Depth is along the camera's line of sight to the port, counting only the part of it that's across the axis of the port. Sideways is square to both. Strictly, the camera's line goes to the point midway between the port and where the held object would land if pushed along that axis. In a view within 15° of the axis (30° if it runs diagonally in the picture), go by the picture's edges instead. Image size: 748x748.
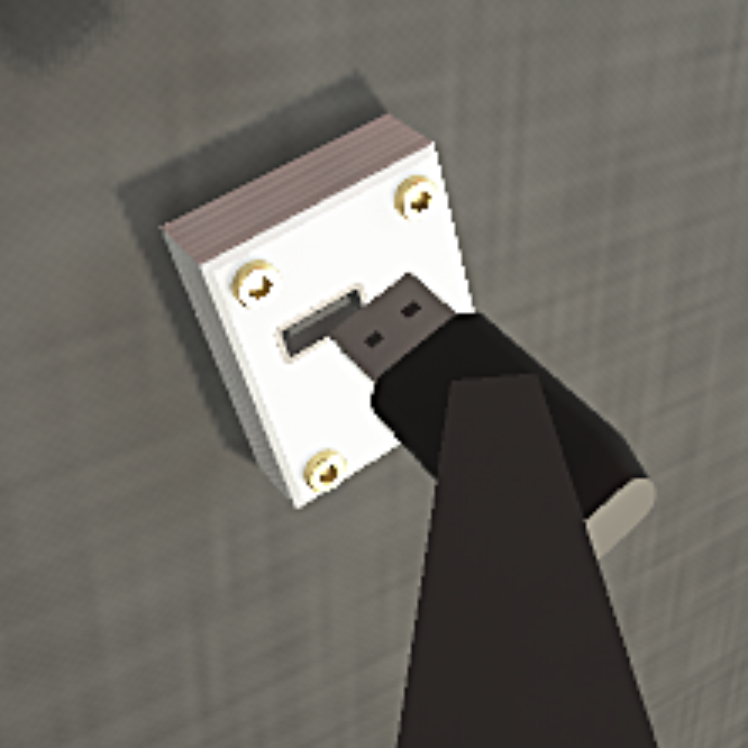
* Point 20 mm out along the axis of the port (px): [401, 393]
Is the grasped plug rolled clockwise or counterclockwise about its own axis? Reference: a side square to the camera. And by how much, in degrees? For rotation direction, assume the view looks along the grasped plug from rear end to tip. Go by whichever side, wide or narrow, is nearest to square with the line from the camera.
9° clockwise
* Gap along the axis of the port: 25.6 mm
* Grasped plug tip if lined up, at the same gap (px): [424, 414]
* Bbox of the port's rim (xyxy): [279, 287, 365, 358]
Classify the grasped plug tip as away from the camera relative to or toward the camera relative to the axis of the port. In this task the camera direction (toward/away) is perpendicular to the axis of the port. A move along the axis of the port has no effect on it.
Toward
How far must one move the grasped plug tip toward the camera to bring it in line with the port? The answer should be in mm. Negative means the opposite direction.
-18.0
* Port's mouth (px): [323, 322]
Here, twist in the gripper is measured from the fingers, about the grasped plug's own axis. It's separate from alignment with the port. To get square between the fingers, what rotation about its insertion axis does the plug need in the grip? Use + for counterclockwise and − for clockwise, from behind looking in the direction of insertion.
-20°
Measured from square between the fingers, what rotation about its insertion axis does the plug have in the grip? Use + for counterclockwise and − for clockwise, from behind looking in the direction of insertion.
20°
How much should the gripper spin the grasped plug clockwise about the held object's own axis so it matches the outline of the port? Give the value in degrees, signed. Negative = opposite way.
13
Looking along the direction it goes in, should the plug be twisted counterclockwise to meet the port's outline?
No.
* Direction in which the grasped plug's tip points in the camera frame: [-0.60, -0.45, 0.66]
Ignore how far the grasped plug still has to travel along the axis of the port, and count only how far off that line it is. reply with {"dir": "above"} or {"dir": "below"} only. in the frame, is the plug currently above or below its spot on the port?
{"dir": "above"}
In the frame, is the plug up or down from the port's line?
It's up from the line in the frame.
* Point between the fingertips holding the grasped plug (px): [498, 433]
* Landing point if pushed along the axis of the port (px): [272, 224]
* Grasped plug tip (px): [376, 313]
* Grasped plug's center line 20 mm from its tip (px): [468, 402]
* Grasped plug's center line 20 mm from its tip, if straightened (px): [474, 397]
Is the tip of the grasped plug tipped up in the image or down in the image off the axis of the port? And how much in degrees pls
2° up
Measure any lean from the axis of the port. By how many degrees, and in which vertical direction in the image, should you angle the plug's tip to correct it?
2° down
